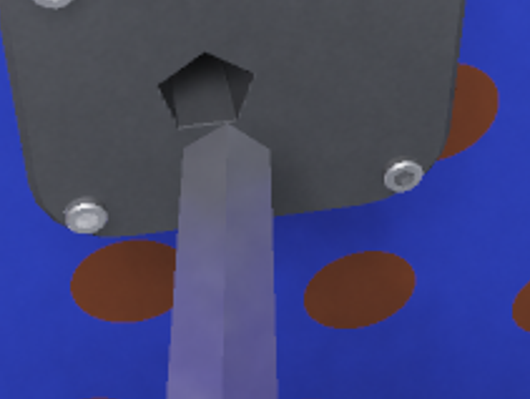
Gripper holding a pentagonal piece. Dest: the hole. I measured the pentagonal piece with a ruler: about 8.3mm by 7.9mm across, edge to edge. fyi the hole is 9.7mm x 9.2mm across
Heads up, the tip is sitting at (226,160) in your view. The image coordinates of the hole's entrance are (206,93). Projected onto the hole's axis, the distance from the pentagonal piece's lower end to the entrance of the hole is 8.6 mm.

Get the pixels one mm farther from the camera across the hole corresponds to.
7.6
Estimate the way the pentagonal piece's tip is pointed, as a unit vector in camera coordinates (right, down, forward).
[-0.01, -0.57, 0.82]
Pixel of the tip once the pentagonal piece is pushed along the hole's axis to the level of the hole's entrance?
(213,103)
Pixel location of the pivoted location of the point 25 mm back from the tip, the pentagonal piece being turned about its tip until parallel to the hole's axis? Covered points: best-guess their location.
(275,365)
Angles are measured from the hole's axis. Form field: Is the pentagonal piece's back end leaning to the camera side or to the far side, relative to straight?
The back end leans 8° to the camera side.
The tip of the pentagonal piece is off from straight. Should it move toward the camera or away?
toward
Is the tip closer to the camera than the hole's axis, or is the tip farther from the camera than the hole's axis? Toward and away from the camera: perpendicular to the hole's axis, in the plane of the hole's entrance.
farther
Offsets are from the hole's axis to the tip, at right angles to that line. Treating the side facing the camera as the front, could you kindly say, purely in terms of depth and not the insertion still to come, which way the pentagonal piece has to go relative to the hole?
Toward the front
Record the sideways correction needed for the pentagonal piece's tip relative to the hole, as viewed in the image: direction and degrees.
Left, 8°
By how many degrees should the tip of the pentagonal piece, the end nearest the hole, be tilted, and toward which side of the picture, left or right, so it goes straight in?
8° to the left
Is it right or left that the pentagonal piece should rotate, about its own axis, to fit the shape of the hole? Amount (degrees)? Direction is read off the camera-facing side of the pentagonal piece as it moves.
left, 3°
